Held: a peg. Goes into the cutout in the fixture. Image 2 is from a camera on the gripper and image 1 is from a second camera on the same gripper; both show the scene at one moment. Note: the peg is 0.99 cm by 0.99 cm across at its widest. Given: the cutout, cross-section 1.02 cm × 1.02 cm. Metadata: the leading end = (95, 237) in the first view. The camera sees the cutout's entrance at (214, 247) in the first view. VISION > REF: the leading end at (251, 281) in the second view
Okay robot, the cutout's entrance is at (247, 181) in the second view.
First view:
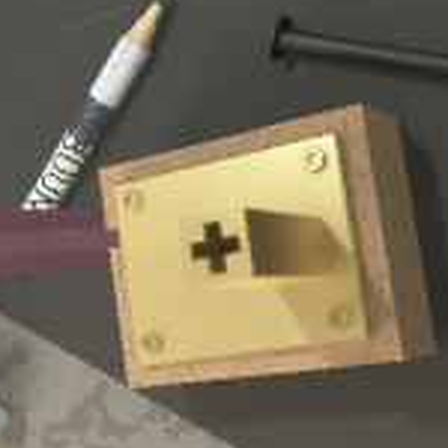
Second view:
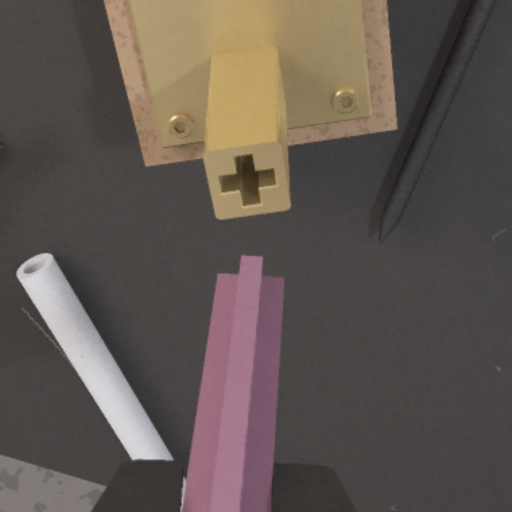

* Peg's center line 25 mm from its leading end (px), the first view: (11, 241)
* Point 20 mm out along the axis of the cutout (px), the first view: (167, 244)
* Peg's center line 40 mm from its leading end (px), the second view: (231, 470)
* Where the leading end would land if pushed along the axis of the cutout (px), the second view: (252, 161)
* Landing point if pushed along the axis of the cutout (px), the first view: (195, 243)
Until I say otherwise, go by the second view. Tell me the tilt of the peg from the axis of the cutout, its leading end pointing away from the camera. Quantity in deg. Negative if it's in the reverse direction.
-1
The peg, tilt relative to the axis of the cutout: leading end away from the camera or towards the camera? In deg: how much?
Towards, 1 degree
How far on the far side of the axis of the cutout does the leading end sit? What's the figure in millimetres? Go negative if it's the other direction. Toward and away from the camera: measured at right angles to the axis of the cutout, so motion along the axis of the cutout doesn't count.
-4
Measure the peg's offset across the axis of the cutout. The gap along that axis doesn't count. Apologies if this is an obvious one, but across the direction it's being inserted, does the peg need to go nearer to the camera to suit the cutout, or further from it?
further
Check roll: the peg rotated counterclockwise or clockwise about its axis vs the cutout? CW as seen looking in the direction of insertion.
Clockwise
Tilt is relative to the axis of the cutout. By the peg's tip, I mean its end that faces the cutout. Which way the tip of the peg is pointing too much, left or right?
It points too much to the right.
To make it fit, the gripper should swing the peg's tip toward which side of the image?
Left
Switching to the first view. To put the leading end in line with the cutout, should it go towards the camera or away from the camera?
Towards
